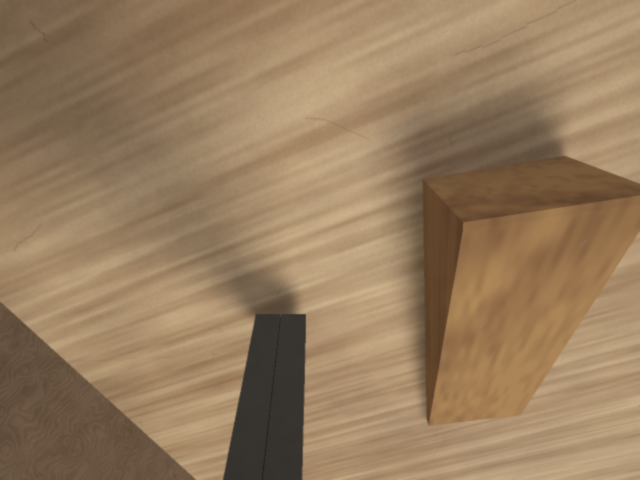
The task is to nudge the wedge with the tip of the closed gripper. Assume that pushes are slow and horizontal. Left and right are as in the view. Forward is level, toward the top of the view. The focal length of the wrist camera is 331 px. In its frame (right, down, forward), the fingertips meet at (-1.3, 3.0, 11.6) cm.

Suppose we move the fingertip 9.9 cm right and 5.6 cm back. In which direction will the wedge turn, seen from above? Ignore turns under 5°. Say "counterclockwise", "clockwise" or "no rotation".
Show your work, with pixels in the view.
The push goes from (281, 325) to (515, 419).
In the view, it goes mostly right.
The center of mass is at (497, 302). Projected to the push's height, it's at (490, 294).
The push's line passes below the center of mass.
Pushing right, below the center of mass, turns it counterclockwise.
Answer: counterclockwise

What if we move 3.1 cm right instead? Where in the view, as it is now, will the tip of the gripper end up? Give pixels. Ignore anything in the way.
(369, 324)
